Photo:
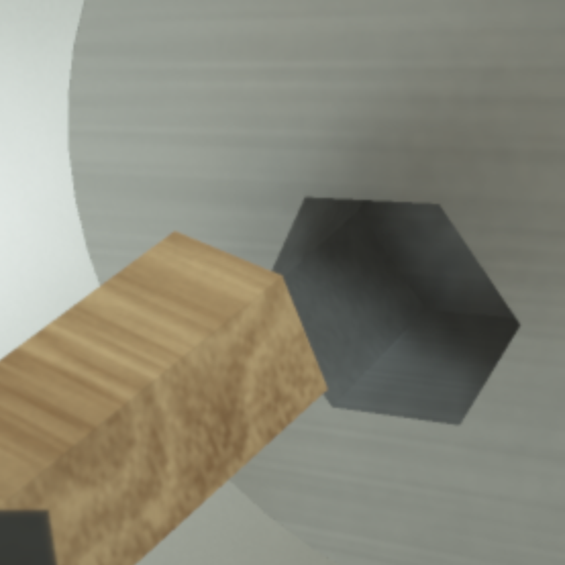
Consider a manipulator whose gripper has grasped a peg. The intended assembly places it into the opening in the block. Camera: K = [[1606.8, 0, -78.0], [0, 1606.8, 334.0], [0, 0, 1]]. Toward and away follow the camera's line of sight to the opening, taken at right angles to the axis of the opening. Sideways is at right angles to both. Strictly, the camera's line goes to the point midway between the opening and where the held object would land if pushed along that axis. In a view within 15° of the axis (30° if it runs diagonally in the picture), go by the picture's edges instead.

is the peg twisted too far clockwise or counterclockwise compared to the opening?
clockwise

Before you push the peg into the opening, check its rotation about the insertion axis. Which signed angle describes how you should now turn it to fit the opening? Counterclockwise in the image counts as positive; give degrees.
+16°

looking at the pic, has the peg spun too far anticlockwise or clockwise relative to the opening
clockwise

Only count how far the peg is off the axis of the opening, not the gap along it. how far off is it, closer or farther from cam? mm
farther, 5.5 mm

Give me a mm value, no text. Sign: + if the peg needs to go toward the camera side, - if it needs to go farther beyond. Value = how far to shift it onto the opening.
5.5

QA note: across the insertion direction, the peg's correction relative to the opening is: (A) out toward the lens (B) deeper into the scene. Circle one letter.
A

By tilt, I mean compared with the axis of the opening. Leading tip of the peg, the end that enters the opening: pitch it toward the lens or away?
Away

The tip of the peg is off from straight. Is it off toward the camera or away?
toward

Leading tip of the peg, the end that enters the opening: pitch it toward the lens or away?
Away

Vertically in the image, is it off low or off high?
High
